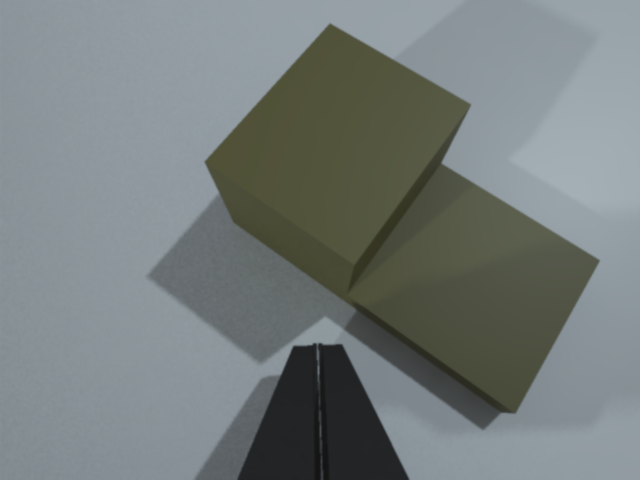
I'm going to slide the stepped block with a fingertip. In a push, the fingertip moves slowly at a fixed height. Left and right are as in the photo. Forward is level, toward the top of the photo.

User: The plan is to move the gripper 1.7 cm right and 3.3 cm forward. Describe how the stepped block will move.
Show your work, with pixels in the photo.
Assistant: The push goes from (318, 359) to (380, 235).
In the photo, it goes mostly up.
The center of mass is at (369, 197). Projected to the push's height, it's at (367, 206).
The push's line passes right of the center of mass.
Pushing up, right of the center of mass, turns it counterclockwise.
Answer: It slides, and turns counterclockwise by about 10° (seen from above).

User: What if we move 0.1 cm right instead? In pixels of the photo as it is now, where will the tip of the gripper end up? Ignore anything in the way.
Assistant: (323, 359)

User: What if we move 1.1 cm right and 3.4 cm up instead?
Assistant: (380, 344)

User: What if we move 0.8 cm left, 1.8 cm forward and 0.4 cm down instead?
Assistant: (287, 290)
